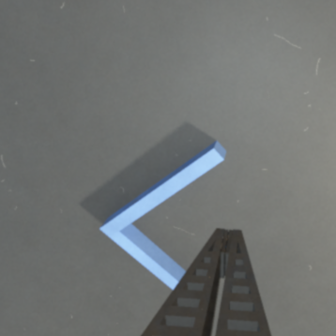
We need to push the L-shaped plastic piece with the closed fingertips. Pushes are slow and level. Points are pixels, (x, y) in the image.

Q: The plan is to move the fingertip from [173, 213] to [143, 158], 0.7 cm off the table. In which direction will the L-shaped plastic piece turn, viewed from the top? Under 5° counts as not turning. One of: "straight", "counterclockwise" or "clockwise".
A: counterclockwise
